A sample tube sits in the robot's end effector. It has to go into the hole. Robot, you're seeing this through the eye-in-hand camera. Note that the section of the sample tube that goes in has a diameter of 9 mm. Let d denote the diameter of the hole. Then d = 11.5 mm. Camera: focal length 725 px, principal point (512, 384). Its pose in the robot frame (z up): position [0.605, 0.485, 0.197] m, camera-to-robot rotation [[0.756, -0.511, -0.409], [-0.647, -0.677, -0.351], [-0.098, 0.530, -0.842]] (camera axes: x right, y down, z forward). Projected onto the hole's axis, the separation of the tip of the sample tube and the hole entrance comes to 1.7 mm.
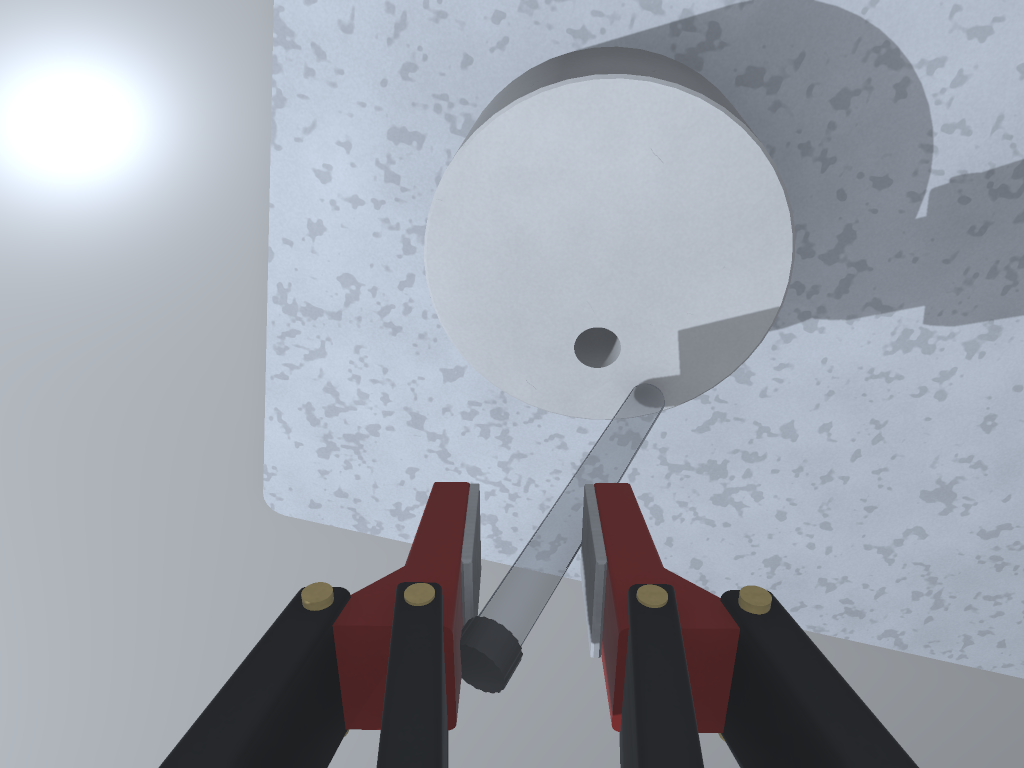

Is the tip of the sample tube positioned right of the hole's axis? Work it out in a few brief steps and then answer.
Tip at (648, 397), hole at (597, 347)
Gap along the axis ≈ 1.7 mm
Pushed straight in, it lands at (648, 393)
Its miss has a component of 48.1 px right
Scale that way ≈ 4.06 px/mm
Offset = 48.1 / 4.06 = 11.8 mm
Answer: yes
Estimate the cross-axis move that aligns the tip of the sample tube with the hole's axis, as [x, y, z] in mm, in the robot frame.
[-2.2, 18.4, 0.0]
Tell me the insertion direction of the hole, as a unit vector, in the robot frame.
[0.00, 0.00, -1.00]
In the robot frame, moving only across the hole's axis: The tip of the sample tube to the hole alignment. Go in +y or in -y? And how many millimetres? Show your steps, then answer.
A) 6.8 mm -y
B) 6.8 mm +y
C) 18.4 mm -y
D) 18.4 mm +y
Move right ≈ -11.9 mm, along [0.84, -0.54, 0.00]
Move away from the camera ≈ -14.2 mm, along [-0.54, -0.84, 0.00]
y: -11.9 × -0.54 + -14.2 × -0.84 = 18.4 mm
Answer: D
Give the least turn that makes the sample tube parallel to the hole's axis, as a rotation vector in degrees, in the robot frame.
[13, 18, 0]
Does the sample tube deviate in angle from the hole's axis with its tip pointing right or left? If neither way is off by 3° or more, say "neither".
right
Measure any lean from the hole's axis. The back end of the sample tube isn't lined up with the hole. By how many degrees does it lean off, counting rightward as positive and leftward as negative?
-22°
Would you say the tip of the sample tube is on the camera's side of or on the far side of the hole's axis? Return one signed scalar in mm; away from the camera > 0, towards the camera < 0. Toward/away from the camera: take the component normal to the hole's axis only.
14.2
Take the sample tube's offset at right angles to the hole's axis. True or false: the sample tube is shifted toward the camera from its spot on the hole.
False
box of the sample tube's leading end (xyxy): [633, 383, 664, 411]
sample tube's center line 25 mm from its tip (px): (612, 454)
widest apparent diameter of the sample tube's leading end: 33 px
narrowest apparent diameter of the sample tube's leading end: 25 px
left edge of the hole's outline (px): (574, 349)
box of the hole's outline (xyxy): [574, 327, 620, 367]
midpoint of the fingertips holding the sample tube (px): (531, 527)
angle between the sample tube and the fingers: 29°
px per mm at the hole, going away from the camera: 3.6
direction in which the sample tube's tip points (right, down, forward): [0.47, -0.50, 0.73]
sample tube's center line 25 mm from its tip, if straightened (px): (655, 458)
